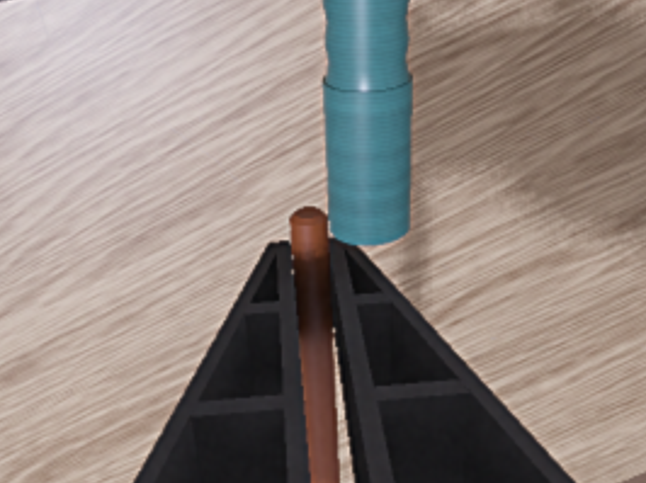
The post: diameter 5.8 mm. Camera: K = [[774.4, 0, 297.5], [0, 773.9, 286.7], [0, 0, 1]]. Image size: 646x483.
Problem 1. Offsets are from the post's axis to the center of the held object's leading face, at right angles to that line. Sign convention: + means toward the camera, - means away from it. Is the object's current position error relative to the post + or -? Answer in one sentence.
The error is +.

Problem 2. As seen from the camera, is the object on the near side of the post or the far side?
near

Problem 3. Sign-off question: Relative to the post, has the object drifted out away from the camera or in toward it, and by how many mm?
In toward the camera, 7 mm

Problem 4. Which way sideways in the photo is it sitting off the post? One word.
right

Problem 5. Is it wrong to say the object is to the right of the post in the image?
No

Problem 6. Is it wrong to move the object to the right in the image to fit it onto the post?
Yes
